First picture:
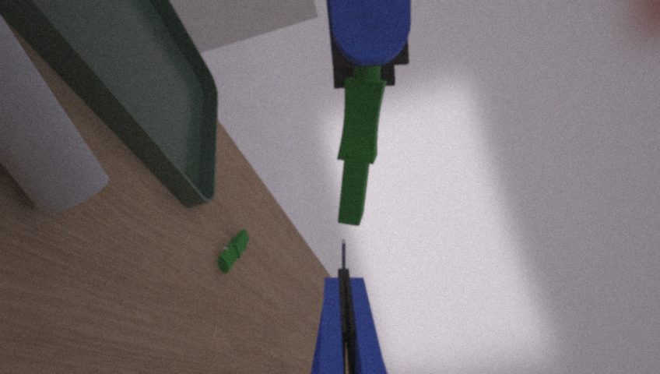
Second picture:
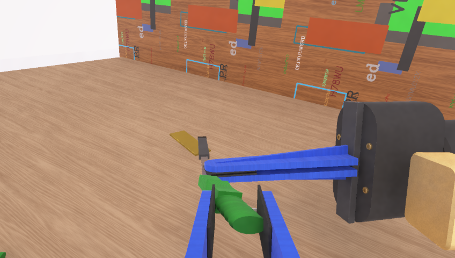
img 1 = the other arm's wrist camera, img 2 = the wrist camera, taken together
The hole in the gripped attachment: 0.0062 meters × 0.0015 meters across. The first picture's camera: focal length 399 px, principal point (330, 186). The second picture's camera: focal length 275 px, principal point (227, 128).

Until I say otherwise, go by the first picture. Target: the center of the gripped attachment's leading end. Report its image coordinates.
(351, 218)

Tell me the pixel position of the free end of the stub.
(343, 241)

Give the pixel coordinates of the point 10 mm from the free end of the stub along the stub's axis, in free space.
(343, 211)

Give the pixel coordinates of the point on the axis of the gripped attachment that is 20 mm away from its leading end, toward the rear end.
(357, 158)

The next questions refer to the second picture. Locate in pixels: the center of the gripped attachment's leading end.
(207, 180)

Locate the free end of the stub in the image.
(206, 180)

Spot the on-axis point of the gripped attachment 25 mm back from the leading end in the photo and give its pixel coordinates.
(218, 192)

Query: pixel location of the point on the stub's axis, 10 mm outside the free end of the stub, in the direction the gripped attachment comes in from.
(207, 185)

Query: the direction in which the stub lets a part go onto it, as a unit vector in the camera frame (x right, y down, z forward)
[-0.11, -0.16, 0.98]

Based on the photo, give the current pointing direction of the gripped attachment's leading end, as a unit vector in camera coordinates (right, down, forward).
[-0.31, -0.07, 0.95]

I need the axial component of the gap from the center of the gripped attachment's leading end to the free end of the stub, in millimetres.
7.7

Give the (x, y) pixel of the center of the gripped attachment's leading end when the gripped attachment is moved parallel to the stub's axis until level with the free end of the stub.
(207, 176)

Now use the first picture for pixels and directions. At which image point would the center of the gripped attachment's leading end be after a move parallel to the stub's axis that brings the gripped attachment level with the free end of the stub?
(350, 241)

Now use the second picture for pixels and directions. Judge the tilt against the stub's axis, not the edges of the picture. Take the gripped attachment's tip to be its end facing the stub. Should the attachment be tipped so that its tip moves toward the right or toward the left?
Its tip should move toward the right.

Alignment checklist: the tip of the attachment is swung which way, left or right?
left

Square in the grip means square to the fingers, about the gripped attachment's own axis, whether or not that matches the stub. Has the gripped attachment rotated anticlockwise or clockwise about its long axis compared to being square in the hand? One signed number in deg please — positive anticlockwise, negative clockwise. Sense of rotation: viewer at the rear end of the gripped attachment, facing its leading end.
-10

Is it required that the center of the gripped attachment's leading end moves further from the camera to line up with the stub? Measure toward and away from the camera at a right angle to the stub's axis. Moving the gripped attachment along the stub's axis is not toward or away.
Yes

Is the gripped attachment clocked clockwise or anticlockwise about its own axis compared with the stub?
Clockwise

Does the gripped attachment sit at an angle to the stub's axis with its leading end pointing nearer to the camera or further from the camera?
Further

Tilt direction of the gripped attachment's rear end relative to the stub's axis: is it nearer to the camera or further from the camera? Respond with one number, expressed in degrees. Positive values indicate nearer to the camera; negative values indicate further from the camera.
4
